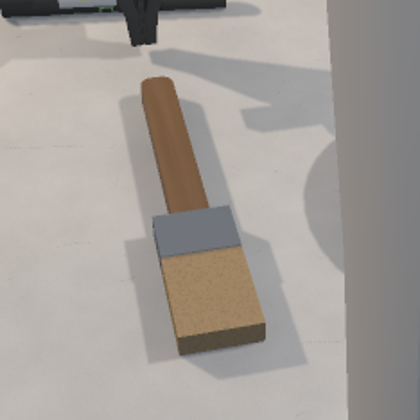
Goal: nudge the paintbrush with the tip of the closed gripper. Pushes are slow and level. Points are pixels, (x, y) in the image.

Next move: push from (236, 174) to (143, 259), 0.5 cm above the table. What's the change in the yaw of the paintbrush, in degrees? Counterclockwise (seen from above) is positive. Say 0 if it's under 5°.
0
